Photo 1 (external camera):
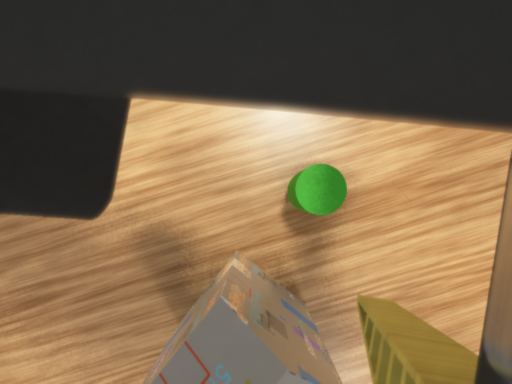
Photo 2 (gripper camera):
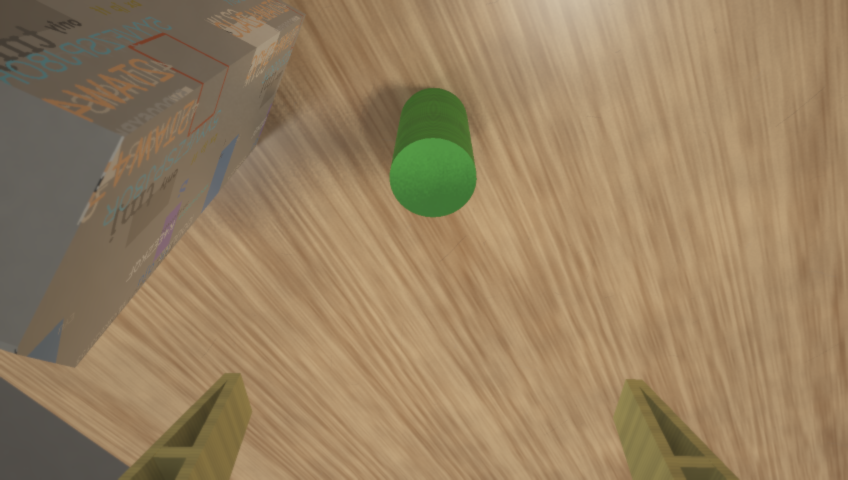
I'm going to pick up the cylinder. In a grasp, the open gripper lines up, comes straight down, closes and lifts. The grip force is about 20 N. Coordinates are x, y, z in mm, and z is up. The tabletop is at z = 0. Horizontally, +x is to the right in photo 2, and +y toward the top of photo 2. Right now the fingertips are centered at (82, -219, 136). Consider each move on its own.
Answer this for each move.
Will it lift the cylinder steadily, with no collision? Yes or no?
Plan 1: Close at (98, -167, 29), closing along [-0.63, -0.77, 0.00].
No
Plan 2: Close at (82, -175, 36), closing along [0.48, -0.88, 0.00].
No
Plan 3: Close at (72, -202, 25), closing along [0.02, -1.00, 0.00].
Yes
